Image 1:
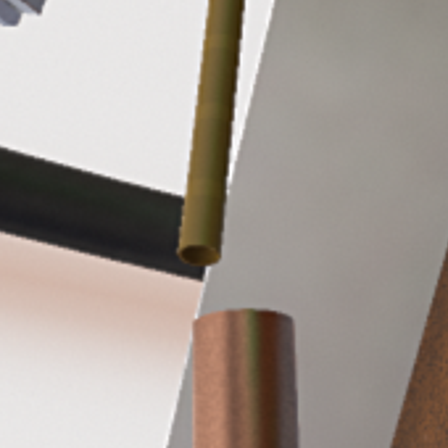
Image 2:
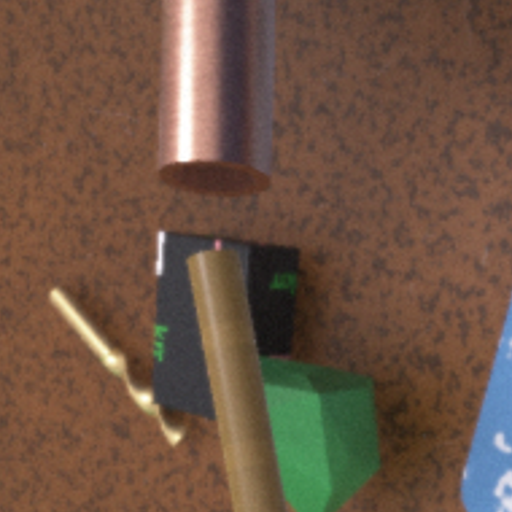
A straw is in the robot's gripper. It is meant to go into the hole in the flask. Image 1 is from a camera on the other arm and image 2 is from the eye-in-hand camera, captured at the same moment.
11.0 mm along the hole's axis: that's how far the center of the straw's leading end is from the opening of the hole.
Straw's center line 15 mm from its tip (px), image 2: (238, 389)
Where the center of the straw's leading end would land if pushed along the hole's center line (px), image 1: (200, 334)
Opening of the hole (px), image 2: (215, 178)
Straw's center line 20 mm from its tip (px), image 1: (212, 136)
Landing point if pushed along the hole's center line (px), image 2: (215, 158)
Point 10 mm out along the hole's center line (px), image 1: (241, 251)
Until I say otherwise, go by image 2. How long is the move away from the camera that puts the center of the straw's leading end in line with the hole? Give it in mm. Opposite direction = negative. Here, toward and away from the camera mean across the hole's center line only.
7.1
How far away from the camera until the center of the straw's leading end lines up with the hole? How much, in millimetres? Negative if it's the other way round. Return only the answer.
7.1
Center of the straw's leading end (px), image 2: (213, 257)
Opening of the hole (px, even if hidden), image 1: (243, 324)
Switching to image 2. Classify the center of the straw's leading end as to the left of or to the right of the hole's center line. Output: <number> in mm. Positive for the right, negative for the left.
0.0
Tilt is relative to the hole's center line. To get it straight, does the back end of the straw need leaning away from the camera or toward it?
Away from the camera
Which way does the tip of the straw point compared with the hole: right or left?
Left
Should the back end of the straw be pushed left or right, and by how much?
Left, 11.8°
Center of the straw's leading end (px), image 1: (199, 255)
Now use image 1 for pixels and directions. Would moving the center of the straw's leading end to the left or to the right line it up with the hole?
Right
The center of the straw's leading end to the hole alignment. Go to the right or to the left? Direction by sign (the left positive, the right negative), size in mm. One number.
-5.6
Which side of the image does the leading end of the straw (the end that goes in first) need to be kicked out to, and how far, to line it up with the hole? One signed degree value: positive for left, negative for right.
-5.4°
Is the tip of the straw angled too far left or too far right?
Too far left
